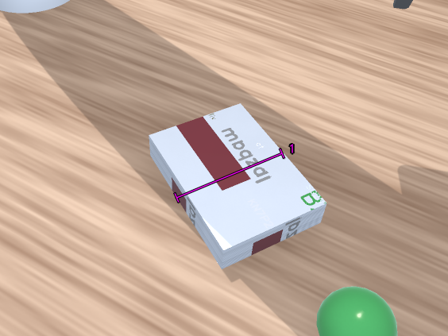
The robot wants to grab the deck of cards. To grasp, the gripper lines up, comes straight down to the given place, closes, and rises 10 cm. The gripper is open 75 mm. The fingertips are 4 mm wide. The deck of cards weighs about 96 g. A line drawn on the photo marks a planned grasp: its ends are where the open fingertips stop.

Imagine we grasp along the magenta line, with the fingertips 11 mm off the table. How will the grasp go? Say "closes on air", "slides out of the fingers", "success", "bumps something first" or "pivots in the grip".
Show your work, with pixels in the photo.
Open fingertips: [176, 197] and [282, 153]
Way in: clear.
The fingers overlap it by 8 mm from their tips.
Width at the pads: 66 mm
Once gripped, the pads press on it head-on.
Weight: about 96 g
Center of mass: [232, 177], 2 mm horizontally from the middle of where it's gripped
The pads can hold that.
Answer: success
